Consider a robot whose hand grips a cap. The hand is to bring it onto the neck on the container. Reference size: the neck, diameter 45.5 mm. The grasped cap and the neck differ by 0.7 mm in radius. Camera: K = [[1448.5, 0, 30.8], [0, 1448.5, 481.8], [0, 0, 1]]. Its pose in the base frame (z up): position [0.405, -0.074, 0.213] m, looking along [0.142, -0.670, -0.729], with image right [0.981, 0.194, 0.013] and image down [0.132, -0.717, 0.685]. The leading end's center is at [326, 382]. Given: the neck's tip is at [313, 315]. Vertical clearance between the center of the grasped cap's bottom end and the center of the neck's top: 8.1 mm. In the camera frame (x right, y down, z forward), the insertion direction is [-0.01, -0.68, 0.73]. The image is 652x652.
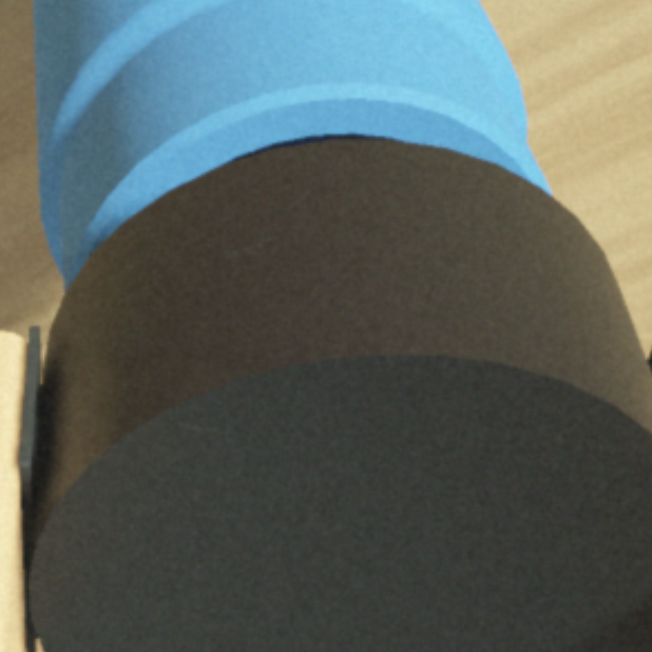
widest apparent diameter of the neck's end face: 490 px
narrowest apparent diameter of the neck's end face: 377 px
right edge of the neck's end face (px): [557, 249]
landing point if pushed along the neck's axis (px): [312, 326]

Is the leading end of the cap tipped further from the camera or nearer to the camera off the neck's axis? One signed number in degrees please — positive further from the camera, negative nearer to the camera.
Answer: -1

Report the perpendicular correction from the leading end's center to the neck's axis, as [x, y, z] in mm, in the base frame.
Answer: [-0.3, 1.3, 0.0]

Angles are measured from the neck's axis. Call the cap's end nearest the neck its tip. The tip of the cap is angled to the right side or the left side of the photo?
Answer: It is angled to the right side.

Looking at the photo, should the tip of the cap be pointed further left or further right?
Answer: It should be pointed further left.

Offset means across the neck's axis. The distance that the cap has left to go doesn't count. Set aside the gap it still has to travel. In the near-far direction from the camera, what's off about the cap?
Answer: It's too far from the camera.

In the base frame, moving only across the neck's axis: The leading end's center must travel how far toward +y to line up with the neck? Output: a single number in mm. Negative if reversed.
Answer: 1.3

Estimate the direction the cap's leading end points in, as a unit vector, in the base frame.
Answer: [0.05, 0.06, -1.00]

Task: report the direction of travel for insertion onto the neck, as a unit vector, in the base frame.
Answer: [0.00, 0.00, -1.00]

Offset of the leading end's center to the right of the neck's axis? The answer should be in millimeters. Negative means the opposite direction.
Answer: -0.4
